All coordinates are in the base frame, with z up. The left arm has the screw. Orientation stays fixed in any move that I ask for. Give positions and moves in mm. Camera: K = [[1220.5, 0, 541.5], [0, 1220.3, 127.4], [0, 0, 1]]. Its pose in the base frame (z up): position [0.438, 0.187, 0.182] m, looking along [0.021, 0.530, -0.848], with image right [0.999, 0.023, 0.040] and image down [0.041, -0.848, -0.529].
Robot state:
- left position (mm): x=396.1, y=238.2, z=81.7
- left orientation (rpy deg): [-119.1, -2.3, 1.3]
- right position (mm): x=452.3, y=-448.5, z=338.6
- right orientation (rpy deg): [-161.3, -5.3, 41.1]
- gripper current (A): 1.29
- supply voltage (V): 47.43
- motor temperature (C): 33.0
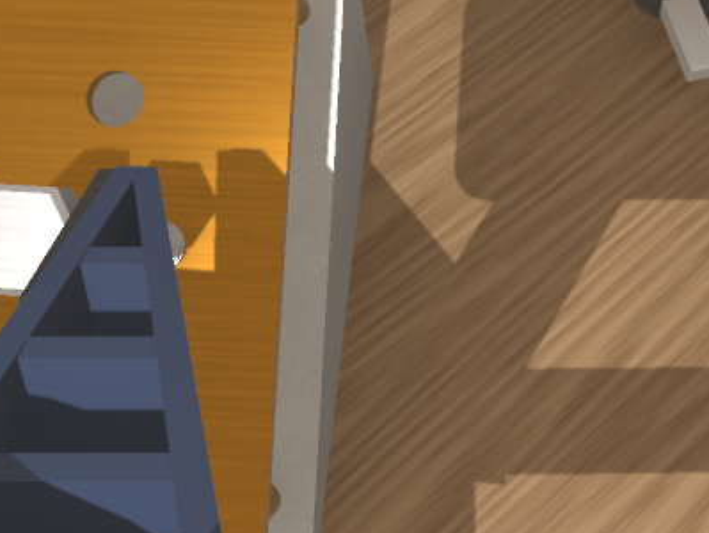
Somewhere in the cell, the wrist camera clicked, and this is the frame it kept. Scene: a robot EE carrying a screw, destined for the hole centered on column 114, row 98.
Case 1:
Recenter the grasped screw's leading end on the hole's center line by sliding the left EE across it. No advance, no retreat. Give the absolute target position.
x=388.9, y=254.0, z=89.4
